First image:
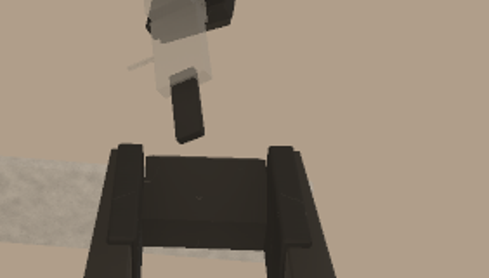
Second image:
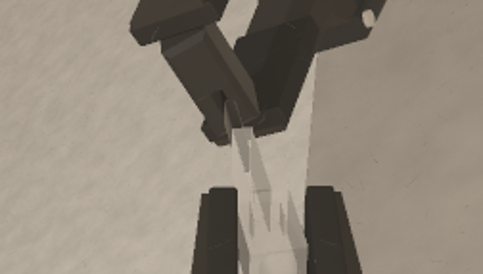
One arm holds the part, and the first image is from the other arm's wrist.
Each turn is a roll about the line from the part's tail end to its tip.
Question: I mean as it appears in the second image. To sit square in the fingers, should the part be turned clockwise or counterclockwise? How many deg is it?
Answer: 1° counterclockwise

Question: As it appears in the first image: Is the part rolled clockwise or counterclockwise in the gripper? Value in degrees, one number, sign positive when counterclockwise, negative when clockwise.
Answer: 1
